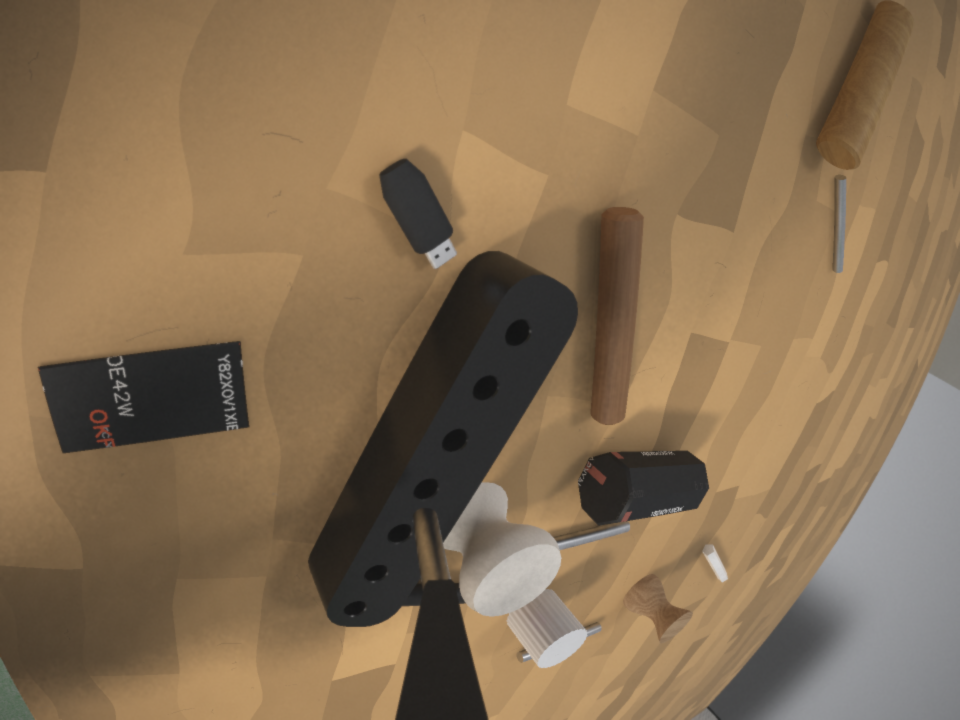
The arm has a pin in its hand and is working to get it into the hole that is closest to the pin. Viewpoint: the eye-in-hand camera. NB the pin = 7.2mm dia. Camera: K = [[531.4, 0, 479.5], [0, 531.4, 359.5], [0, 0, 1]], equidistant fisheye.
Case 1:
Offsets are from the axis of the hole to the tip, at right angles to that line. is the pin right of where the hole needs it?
no
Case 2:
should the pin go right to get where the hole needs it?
yes
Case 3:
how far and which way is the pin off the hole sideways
5 mm left
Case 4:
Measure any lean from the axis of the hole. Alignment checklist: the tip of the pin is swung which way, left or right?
right
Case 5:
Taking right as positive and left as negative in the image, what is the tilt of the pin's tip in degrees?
12.8°
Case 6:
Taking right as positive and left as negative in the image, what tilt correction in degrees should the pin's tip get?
-12.8°
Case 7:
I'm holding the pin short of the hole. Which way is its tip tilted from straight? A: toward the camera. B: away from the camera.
B
